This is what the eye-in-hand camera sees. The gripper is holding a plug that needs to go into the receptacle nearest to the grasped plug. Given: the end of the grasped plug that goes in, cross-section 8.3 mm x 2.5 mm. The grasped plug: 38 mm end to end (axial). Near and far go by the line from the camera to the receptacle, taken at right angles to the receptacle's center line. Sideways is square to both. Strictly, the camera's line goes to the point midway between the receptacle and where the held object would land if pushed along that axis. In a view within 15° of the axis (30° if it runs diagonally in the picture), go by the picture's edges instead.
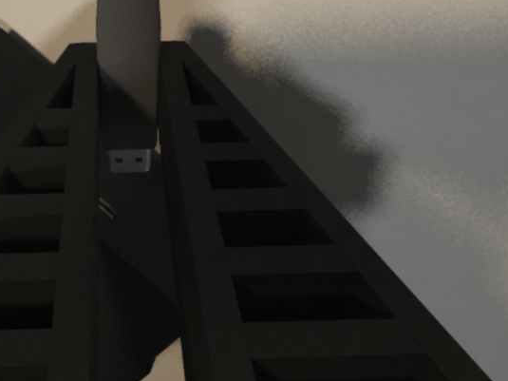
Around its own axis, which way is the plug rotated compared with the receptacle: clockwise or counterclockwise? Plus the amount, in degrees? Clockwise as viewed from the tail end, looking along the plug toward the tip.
25° counterclockwise
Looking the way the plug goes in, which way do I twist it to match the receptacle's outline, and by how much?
Clockwise, 25°
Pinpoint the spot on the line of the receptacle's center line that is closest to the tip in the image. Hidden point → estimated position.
(131, 171)
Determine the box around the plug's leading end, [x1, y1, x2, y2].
[107, 163, 150, 173]
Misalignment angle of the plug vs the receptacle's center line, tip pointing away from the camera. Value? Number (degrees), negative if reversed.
+20
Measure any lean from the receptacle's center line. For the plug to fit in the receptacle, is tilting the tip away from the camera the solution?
No
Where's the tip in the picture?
(128, 168)
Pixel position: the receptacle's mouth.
(102, 204)
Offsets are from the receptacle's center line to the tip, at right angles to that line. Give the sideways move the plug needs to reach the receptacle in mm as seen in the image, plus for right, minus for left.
+0.8 mm
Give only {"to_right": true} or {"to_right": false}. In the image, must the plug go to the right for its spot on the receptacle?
{"to_right": true}
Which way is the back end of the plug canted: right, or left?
It's canted left.
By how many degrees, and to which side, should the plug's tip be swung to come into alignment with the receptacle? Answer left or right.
29 degrees, left
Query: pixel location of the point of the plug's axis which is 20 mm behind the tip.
(128, 82)
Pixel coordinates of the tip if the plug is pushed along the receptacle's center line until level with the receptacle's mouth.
(99, 201)
